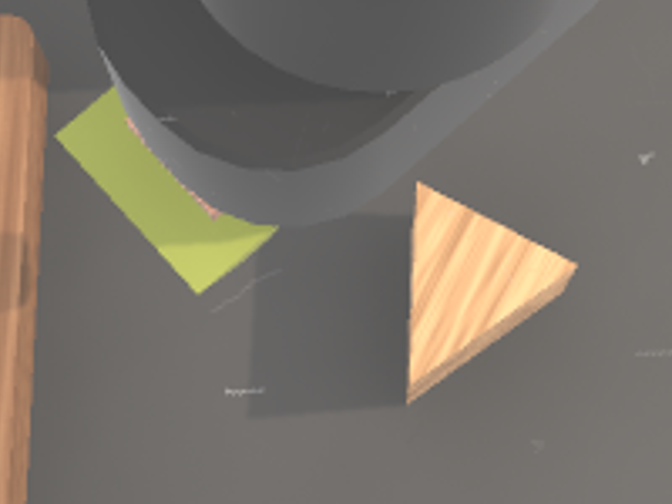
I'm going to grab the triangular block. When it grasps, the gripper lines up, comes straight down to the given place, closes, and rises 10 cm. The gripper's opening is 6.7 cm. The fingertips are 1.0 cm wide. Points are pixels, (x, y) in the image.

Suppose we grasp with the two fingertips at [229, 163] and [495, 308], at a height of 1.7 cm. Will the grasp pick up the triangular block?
No
